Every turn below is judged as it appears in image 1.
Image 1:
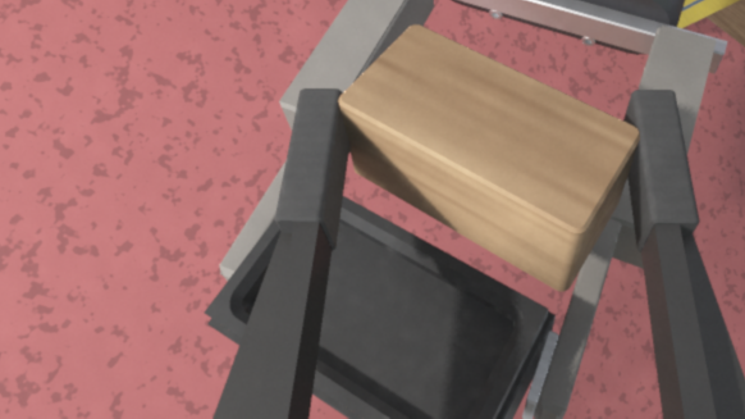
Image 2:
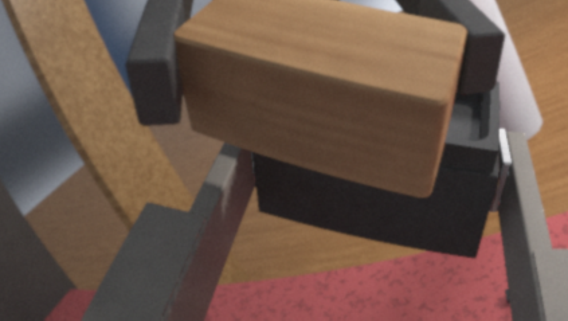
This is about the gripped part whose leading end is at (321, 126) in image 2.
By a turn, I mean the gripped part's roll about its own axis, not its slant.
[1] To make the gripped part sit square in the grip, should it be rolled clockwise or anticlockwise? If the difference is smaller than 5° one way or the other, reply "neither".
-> anticlockwise
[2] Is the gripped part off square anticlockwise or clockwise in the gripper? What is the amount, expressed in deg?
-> clockwise, 31.7°
